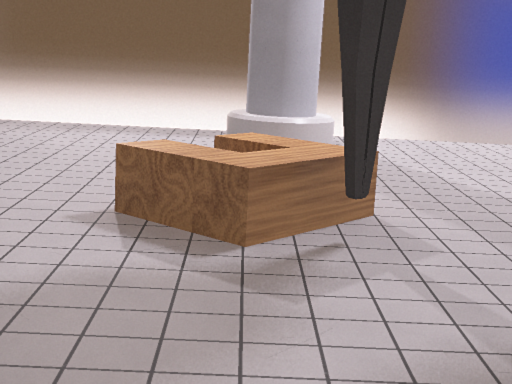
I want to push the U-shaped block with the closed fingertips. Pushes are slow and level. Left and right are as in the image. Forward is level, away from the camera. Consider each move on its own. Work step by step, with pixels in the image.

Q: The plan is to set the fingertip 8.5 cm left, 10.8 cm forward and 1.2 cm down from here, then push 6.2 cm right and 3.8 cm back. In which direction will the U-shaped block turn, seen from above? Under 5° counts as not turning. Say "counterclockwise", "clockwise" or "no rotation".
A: Center of mass: [256, 182]
Path: [172, 172] to [290, 191]
Looking along the push, its line passes 3.7 cm left of the center of mass.
Pushing on the left turns it clockwise.
Answer: clockwise

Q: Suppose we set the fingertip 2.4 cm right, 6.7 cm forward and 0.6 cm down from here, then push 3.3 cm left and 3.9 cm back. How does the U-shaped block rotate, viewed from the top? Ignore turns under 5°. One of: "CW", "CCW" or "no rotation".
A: Center of mass: [256, 182]
Path: [386, 186] to [326, 198]
Looking along the push, its line passes 2.8 cm left of the center of mass.
Pushing on the left turns it clockwise.
Answer: CW

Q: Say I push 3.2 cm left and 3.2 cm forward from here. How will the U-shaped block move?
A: Center of mass: [256, 182]
Path: [356, 197] to [274, 180]
Looking along the push, its line passes 0.2 cm right of the center of mass.
That leaves almost no lever to turn it.
Answer: It slides along with almost no turn.

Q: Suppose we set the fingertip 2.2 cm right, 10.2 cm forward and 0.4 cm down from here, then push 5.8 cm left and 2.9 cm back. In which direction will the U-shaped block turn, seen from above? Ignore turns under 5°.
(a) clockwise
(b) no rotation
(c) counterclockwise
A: Center of mass: [256, 182]
Path: [372, 169] to [263, 172]
Looking along the push, its line passes 3.1 cm right of the center of mass.
Pushing on the right turns it counterclockwise.
Answer: c

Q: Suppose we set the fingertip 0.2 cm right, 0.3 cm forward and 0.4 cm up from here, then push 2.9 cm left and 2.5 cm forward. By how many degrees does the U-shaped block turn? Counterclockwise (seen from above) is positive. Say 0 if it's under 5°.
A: Center of mass: [256, 182]
Path: [360, 186] to [286, 172]
Looking along the push, its line passes 0.1 cm right of the center of mass.
That leaves almost no lever to turn it.
Answer: 0

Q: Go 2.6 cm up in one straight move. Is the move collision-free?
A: Path of the gripper's tip: [356, 197] to [361, 133]
Height above the table: 1.7 cm to 4.3 cm
Nothing is in the way.
Answer: Yes
